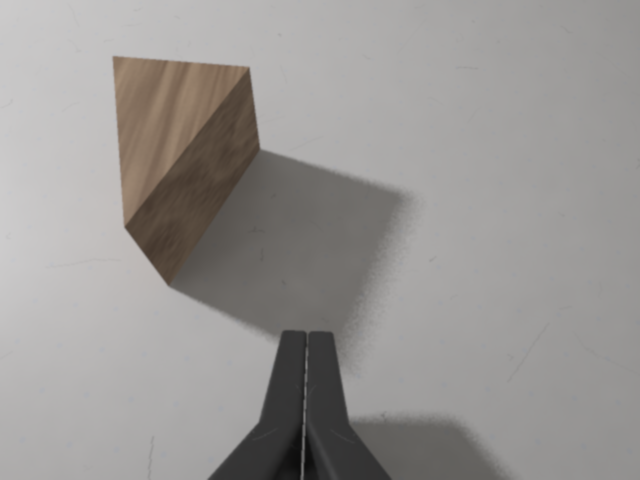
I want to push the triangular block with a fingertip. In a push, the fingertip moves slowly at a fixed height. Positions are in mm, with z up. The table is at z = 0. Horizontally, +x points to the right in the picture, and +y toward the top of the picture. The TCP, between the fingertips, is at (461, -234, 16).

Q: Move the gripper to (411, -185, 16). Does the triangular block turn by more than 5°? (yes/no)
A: yes

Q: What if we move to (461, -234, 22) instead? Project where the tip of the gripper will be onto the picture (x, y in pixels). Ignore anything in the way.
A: (308, 354)
